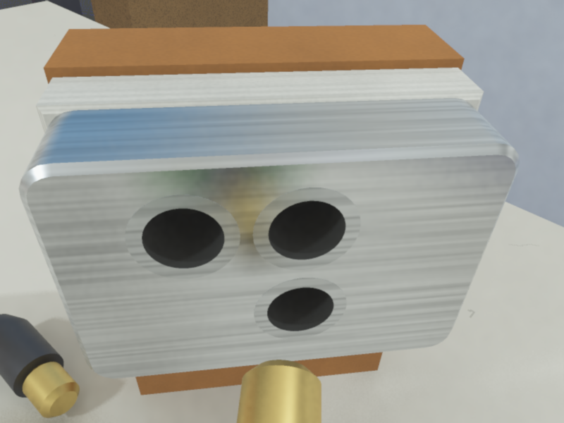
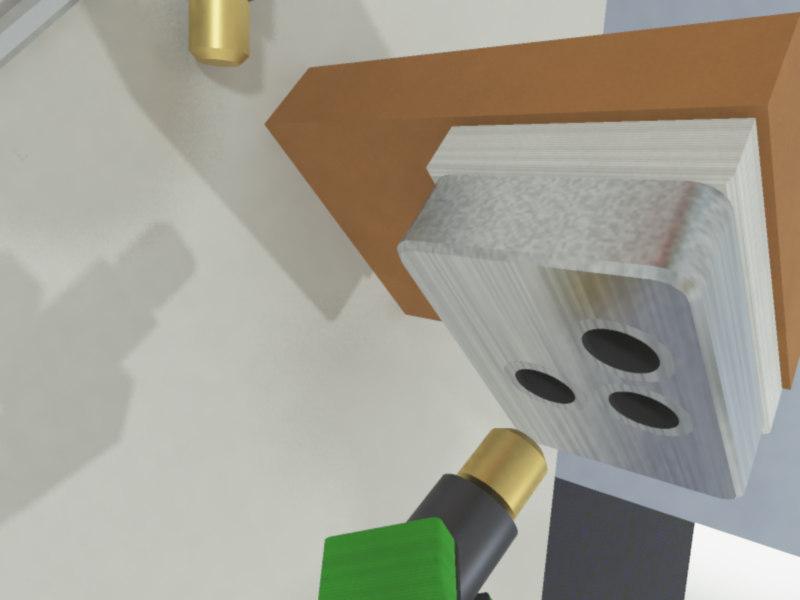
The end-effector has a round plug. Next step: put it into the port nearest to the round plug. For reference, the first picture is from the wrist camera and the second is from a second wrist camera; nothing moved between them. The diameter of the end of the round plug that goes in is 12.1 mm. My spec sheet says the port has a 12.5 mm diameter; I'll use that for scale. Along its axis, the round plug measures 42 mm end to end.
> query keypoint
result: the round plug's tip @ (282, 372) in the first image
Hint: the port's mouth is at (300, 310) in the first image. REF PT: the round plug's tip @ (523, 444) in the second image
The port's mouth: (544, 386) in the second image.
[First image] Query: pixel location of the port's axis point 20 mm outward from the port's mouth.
(322, 413)

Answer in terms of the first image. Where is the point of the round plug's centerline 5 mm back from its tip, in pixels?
(280, 405)

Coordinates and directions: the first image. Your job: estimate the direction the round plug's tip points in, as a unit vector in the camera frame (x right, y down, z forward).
[0.07, -0.71, 0.70]

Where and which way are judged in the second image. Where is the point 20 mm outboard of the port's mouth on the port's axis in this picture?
(503, 478)

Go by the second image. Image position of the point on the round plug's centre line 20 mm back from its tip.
(457, 533)

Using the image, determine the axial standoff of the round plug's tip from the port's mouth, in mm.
15 mm

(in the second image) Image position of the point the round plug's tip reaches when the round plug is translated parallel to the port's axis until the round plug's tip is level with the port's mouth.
(553, 375)

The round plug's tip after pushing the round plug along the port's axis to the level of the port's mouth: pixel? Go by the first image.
(271, 299)

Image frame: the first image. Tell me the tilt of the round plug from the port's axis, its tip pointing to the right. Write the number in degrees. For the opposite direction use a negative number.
12

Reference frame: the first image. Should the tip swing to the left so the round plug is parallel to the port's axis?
yes

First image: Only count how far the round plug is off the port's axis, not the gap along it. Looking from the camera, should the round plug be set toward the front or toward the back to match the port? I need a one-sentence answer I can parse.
It should be set toward the back.

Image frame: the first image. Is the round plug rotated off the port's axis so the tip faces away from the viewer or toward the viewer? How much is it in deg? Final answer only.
toward, 5°

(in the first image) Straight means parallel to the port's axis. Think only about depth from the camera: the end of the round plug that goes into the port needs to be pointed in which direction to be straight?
Away from the camera

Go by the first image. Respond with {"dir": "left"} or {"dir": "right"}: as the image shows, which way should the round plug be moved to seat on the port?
{"dir": "right"}

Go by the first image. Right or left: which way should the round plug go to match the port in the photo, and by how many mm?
Right, 5 mm

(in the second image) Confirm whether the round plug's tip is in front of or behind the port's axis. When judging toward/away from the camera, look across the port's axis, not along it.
in front
